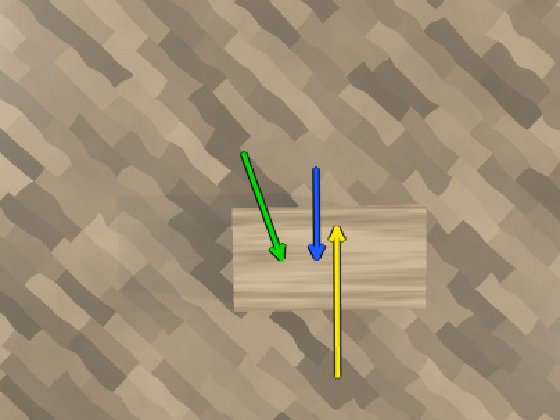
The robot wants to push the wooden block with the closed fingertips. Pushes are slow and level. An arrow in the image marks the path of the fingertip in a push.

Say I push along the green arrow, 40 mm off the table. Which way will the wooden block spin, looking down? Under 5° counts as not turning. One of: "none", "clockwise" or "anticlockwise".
anticlockwise
